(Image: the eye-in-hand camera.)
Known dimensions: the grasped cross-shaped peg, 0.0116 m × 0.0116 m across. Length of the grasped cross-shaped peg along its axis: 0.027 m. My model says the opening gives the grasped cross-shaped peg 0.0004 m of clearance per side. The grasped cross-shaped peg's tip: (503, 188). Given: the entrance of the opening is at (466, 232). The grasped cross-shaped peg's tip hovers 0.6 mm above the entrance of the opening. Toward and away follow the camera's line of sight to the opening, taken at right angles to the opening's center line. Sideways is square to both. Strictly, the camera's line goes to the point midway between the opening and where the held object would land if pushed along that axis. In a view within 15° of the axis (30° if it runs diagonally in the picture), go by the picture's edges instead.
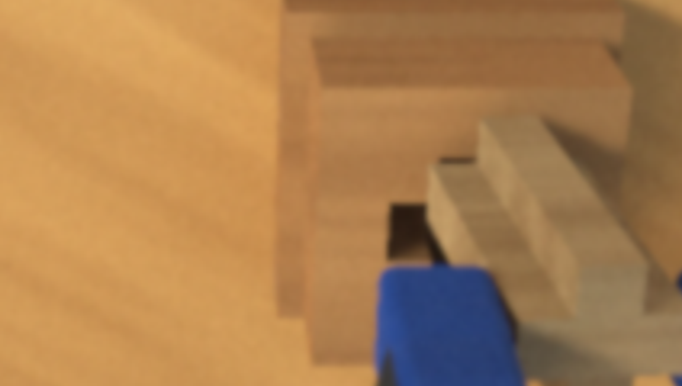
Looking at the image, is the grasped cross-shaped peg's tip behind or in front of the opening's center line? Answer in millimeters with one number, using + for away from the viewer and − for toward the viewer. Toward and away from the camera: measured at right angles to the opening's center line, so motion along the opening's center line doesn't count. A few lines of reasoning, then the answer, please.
Tip at (503, 188), opening at (466, 232)
Gap along the axis ≈ 0.6 mm
Pushed straight in, it lands at (501, 185)
Its miss has a component of 30.9 px toward the viewer
Scale that way ≈ 11.81 px/mm
Offset = 30.9 / 11.81 = 2.6 mm
Answer: -2.6
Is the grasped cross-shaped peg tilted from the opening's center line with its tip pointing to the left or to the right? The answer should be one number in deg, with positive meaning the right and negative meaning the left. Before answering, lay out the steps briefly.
Tip at (503, 188)
20 mm back along its center line: (573, 298)
If it were straight, that would be at (549, 299)
The difference has a component of 22.5 px to the right
At about 15.16 px/mm, that's 22.5 / 15.16 = 1.5 mm
Its back end leans asin(1.5 / 20) = 4° that way, so its tip points to the left
Answer: -4
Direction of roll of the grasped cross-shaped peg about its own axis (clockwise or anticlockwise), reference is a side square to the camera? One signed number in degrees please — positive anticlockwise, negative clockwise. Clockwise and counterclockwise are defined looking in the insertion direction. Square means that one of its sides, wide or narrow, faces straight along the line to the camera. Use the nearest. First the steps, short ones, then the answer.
Across its tip, its midline runs from (428, 191) to (576, 185)
Square to the camera, that would run from (438, 229) to (568, 146)
So it's rolled about 34° clockwise
Answer: -34
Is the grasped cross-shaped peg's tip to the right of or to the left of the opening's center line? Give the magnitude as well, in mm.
Right, 3.8 mm
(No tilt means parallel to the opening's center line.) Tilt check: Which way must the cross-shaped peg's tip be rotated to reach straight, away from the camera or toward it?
The tip must be rotated 2° away from the camera.
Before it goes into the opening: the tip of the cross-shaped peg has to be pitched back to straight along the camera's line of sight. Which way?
Away from the lens
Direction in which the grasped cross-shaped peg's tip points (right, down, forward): [-0.10, -0.46, 0.88]
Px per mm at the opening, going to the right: 13.0
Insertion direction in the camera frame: [-0.02, -0.46, 0.89]
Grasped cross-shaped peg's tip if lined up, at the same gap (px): (467, 235)
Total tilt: 5°
